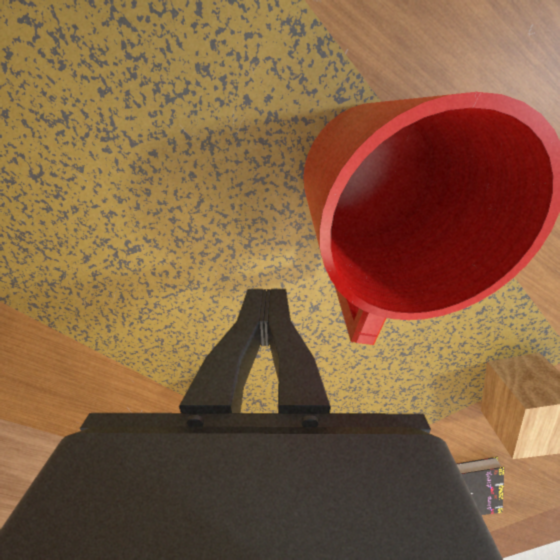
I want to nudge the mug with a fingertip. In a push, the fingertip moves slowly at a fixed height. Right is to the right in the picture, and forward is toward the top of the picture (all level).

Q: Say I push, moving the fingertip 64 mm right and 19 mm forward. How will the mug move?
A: It slides, and turns counterclockwise by about 30° (seen from above).
